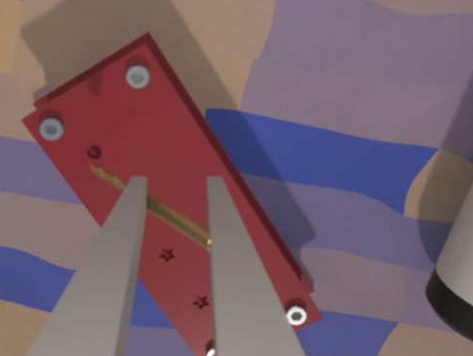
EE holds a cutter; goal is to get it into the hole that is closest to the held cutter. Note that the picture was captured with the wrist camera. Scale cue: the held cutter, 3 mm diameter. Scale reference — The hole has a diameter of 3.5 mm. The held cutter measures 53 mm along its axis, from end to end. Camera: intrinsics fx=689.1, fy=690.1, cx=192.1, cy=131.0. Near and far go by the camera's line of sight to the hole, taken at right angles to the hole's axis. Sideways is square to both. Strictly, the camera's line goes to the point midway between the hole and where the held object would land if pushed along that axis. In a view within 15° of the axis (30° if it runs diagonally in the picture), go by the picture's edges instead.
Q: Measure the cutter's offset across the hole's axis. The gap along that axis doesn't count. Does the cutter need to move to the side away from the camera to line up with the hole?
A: Yes
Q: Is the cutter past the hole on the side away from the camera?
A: No
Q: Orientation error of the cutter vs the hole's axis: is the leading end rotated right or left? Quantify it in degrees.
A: Left, 26°
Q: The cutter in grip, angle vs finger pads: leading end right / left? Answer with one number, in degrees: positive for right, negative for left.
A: -31
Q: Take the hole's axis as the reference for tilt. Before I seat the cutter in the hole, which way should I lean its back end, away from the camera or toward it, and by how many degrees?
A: Away from the camera, by 17 degrees.
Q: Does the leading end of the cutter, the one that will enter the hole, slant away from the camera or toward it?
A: away
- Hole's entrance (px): (93, 152)
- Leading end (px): (95, 167)
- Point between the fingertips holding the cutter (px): (177, 189)
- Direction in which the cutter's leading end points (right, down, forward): [-0.51, -0.21, 0.84]
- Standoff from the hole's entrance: 11.6 mm
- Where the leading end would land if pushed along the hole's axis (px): (101, 149)
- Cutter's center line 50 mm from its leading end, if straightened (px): (54, 285)
